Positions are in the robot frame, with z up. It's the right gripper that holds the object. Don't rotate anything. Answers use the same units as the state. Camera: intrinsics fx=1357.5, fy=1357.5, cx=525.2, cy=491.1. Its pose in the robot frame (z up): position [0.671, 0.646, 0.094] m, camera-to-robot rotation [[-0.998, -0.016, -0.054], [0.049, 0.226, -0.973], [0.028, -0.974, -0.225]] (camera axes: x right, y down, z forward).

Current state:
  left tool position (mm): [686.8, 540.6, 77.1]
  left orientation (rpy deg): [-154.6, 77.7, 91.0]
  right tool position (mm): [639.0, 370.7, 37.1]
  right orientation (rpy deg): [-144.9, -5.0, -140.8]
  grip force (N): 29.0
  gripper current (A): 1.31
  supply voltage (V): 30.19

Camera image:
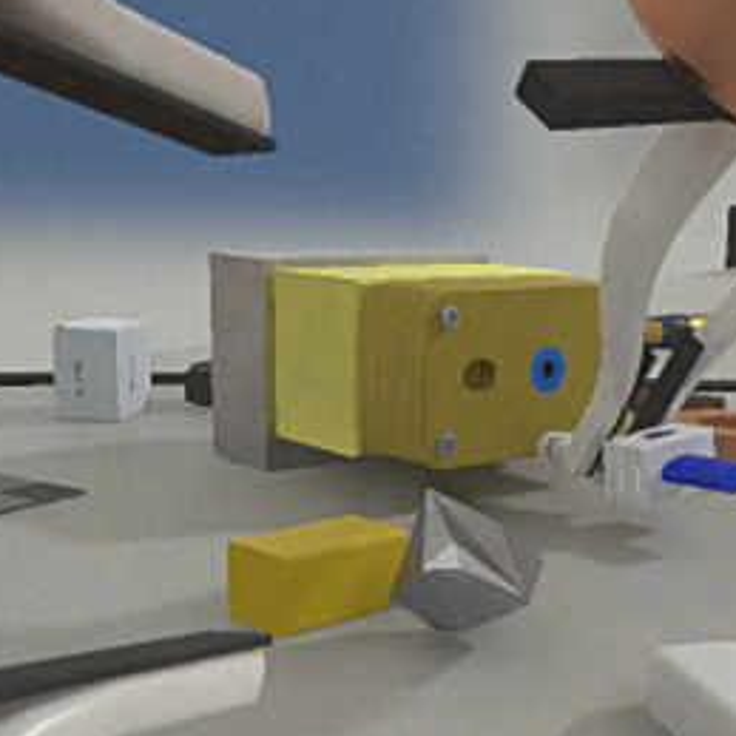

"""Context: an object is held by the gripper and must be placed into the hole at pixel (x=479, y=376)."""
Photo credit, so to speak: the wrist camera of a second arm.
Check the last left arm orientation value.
[-154.6, 77.7, 91.0]
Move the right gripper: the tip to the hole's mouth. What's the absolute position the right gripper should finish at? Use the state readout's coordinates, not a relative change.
[654.6, 380.8, 53.3]
